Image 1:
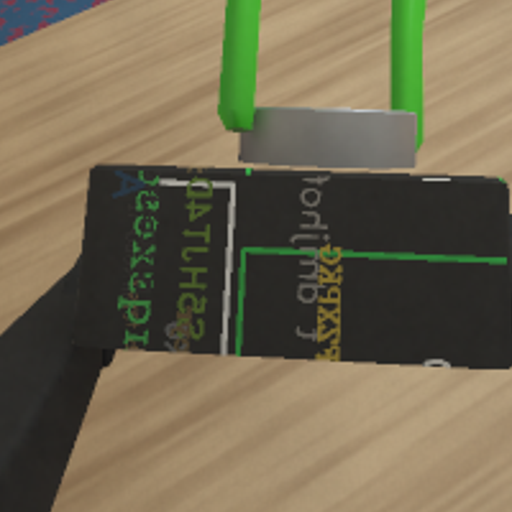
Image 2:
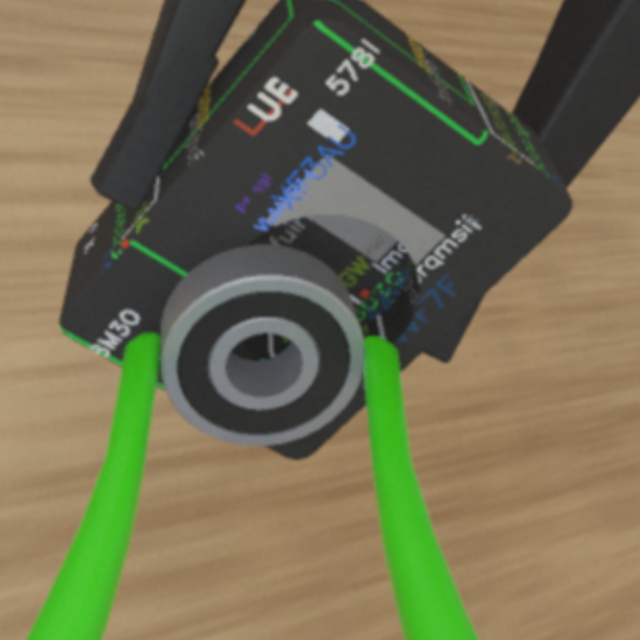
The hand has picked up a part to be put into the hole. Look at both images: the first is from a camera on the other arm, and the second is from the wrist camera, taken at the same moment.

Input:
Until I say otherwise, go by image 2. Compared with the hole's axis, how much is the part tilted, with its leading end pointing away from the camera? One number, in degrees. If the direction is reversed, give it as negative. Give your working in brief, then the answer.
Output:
Leading end at [258, 330]
10 mm back along its center line: [266, 381]
If it were straight, that would be at [261, 387]
The difference has a component of 5.3 px toward the camera
At about 6.87 px/mm, that's 5.3 / 6.87 = 0.8 mm
Its tail end leans asin(0.8 / 10) = 5° that way, so its leading end points away from the camera
Answer: +5

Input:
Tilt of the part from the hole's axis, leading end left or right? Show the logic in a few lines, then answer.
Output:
Leading end at [258, 330]
10 mm back along its center line: [266, 381]
If it were straight, that would be at [261, 387]
The difference has a component of 6.0 px right
At about 8.98 px/mm, that's 6.0 / 8.98 = 0.7 mm
Its tail end leans asin(0.7 / 10) = 4° that way, so its leading end points left
Answer: Left

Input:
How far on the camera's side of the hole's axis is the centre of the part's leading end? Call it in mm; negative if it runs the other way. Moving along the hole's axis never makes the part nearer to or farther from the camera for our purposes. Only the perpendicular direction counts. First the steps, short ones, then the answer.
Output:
Image 2: leading end at [258, 330], hole at [322, 297]
Image 1: leading end at [327, 163], hole at [286, 181]
Let g be the gap along the axis, d the offset away from image 2's camera, and s the offset to the right in image 2
s ≈ -8.0 mm
In image 2 it looks 2.9 mm out along the axis: 0.61 g + 0.79 d + 0.04 s = 2.9
In image 1 it looks 2.5 mm out along the axis: 1.0 g - 0.03 d + 0.02 s = 2.5
Solving: g = 2.7 mm, d = 2.0 mm
Answer: -2.0
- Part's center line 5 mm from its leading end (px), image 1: [328, 125]
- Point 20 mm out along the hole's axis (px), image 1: [293, 25]
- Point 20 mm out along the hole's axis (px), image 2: [338, 414]
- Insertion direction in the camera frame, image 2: [-0.04, -0.48, 0.88]
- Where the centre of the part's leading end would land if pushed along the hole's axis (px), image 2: [258, 315]
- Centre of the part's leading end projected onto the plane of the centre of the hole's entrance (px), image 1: [326, 185]
